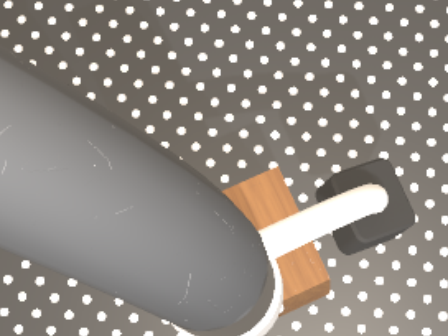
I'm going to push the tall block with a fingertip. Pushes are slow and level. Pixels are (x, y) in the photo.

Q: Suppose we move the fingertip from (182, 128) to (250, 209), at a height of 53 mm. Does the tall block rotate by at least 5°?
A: No.
